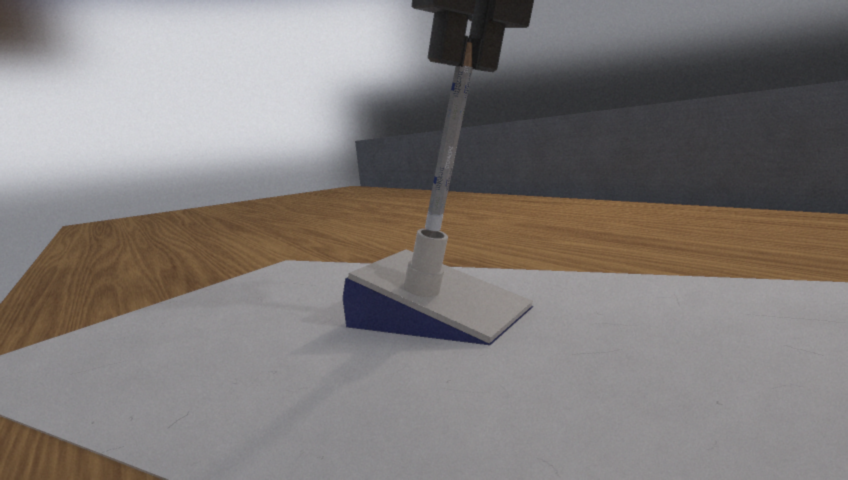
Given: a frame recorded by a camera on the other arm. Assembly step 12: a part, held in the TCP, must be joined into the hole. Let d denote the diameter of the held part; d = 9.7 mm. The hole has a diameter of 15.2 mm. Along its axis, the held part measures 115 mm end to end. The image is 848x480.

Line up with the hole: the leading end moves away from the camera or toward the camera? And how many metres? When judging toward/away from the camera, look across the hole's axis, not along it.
0.0020 m toward
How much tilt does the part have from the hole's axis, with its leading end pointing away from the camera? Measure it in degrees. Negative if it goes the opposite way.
0
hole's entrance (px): (432, 233)
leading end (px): (432, 229)
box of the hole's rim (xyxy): [420, 229, 444, 238]
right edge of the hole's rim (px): (444, 236)
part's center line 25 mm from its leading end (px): (439, 191)
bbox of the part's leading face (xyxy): [426, 227, 438, 232]
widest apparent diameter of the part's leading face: 12 px
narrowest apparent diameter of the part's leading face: 4 px
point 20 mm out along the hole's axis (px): (438, 203)
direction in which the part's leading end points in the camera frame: [-0.18, 0.92, 0.34]
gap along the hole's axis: 0.0019 m
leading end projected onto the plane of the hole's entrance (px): (431, 232)
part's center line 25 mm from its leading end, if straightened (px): (440, 191)
